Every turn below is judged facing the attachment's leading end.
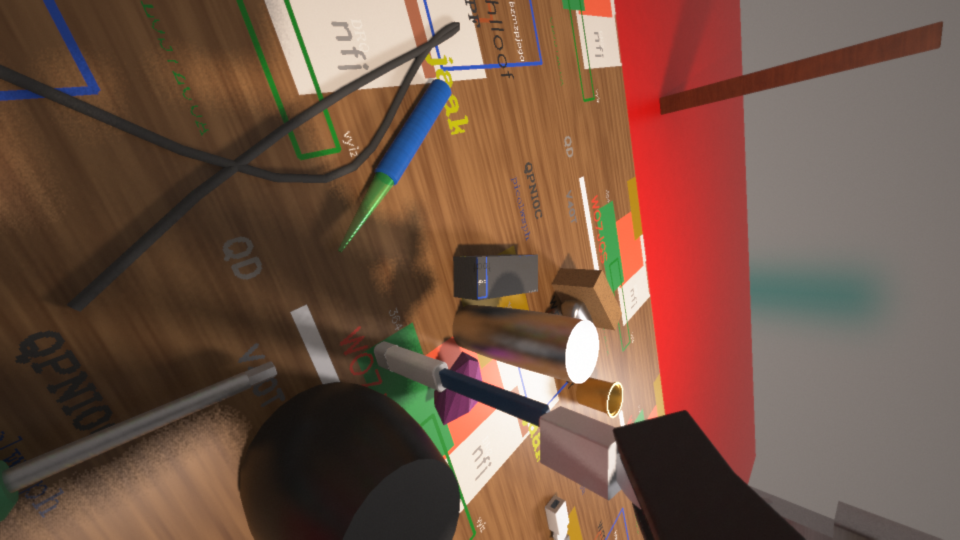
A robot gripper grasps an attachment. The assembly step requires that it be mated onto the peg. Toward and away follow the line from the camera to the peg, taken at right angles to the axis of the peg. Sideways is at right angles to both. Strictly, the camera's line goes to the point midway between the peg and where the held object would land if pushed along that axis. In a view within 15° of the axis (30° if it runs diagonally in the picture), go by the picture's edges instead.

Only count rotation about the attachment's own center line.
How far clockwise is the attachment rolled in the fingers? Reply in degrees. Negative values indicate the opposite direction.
-25.2
